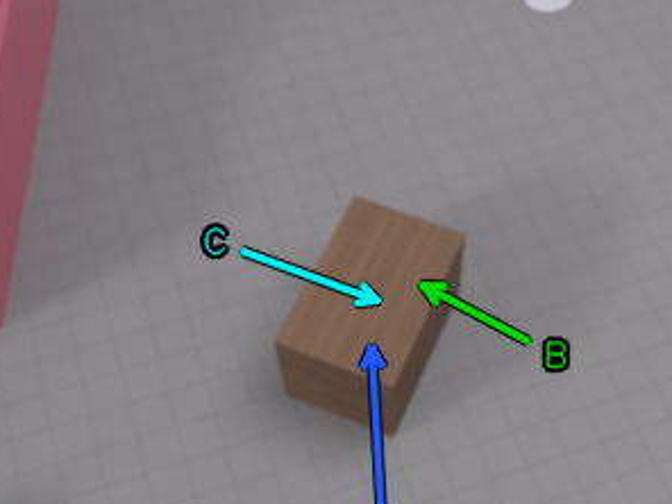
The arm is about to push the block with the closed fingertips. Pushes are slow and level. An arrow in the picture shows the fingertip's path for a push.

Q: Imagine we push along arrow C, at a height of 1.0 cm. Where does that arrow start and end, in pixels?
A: From (243, 251) to (377, 300)

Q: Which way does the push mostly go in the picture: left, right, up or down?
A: right

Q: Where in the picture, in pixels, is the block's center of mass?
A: (374, 315)

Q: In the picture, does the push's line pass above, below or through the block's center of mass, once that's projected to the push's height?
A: Above it

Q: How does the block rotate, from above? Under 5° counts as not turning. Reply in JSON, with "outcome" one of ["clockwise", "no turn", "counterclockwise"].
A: {"outcome": "clockwise"}
